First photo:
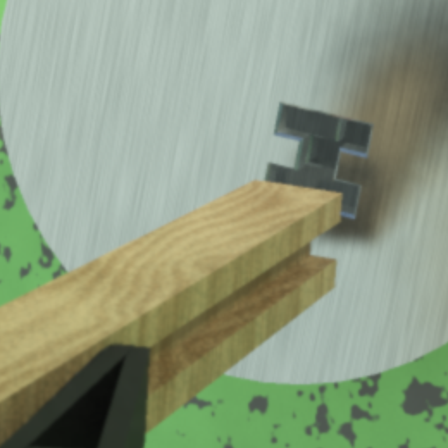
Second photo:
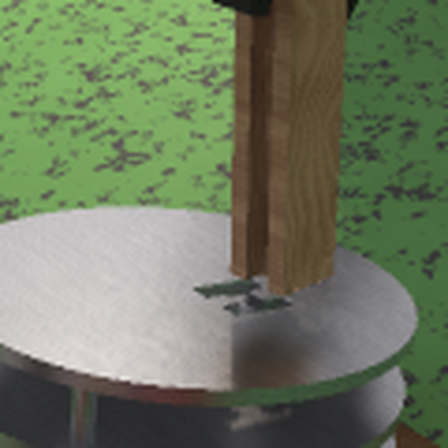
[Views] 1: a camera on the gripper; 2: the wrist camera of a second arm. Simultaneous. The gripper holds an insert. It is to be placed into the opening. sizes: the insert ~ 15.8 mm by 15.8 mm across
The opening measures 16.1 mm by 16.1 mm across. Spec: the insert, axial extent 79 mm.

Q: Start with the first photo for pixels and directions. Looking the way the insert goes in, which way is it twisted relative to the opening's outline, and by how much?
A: Counterclockwise, 7°
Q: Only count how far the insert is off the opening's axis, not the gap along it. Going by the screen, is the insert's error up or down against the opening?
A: The error is down on the screen.
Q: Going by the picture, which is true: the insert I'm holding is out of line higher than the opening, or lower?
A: lower
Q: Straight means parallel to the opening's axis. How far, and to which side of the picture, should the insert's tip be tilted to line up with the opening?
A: 6° to the left
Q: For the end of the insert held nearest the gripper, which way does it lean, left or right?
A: left
